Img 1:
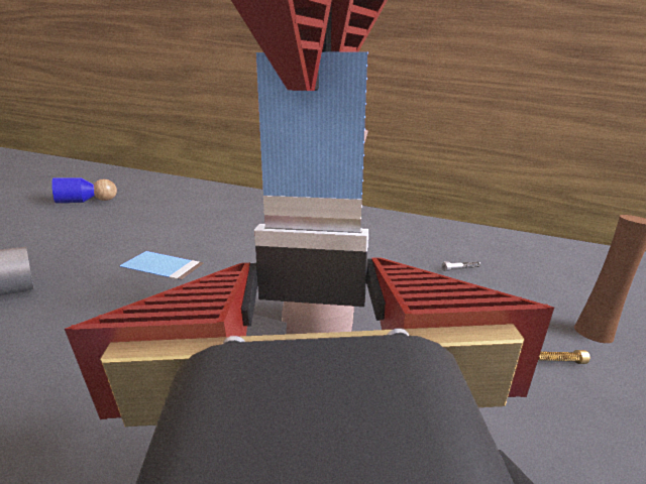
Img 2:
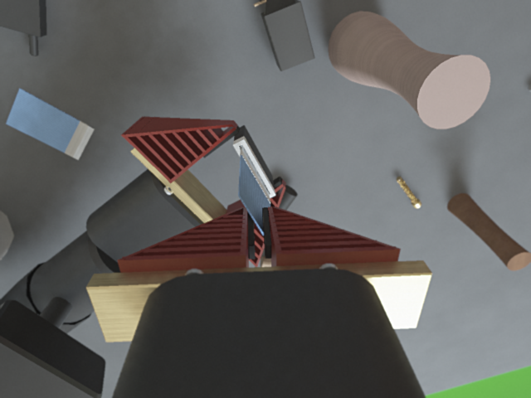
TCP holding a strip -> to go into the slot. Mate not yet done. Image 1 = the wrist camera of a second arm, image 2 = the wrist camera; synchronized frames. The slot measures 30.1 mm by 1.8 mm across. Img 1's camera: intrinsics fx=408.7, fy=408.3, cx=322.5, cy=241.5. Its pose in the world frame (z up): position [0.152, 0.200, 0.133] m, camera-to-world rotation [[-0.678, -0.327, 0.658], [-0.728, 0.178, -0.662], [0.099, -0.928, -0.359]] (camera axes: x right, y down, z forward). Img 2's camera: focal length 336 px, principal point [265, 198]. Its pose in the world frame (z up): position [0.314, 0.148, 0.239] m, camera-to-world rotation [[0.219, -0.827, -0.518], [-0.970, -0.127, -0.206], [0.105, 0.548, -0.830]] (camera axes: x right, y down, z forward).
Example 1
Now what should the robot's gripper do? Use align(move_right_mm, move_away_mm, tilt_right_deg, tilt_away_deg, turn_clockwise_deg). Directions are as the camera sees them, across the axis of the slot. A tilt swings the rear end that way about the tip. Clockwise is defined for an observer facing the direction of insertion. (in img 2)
align(-0.1, -0.2, 0, 0, 0)
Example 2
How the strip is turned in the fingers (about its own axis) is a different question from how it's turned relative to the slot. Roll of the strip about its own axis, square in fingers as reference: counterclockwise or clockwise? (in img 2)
counterclockwise
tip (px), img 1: [312, 229]
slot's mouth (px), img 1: [311, 229]
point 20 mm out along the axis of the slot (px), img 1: [311, 163]
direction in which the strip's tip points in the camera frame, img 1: [0.00, 0.93, 0.37]
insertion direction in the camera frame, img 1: [0.00, 0.93, 0.36]
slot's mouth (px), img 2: [255, 171]
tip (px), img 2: [255, 171]
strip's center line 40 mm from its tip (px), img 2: [257, 213]
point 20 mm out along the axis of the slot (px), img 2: [256, 189]
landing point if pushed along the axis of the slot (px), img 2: [255, 171]
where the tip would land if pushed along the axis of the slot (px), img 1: [312, 229]
